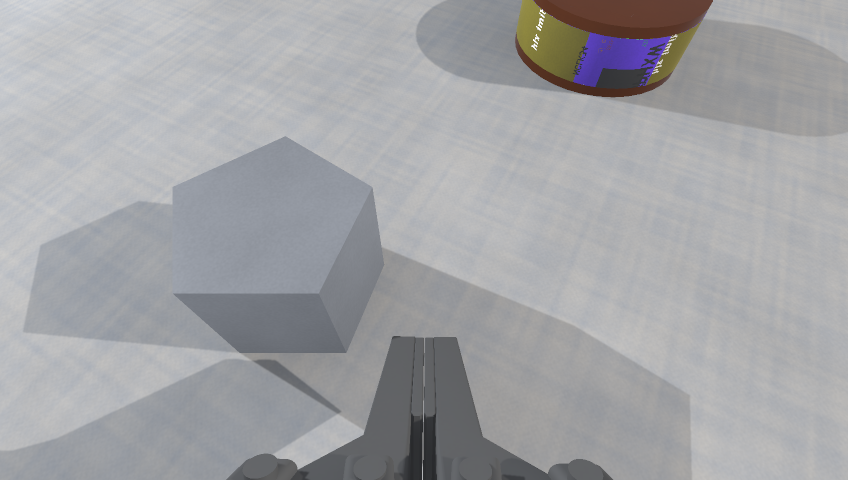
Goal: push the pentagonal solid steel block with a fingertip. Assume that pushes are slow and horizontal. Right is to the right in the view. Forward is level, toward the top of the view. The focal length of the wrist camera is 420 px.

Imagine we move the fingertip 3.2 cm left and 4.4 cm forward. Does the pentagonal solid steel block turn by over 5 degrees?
Yes.
